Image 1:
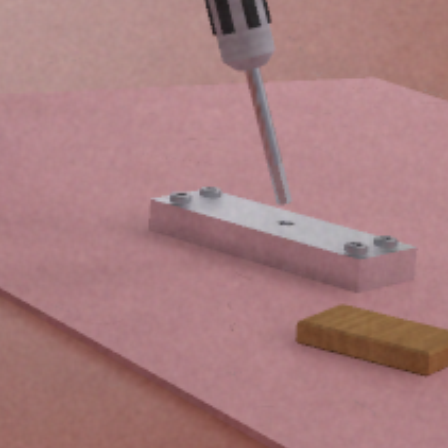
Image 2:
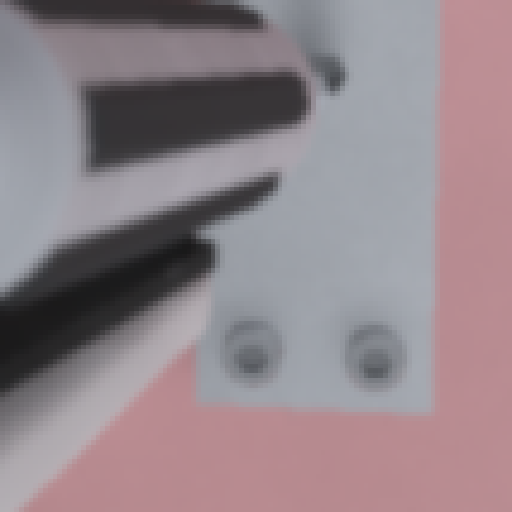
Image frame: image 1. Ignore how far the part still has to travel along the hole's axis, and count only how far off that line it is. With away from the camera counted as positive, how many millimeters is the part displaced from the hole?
-0.8 mm
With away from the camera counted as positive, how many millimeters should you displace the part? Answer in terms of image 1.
0.8 mm
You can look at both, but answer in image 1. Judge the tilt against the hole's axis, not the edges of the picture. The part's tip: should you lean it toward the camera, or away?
away
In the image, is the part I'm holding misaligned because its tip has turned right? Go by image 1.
Yes
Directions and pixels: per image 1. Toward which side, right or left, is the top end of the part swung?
left
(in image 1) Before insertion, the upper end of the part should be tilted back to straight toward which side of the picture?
Right
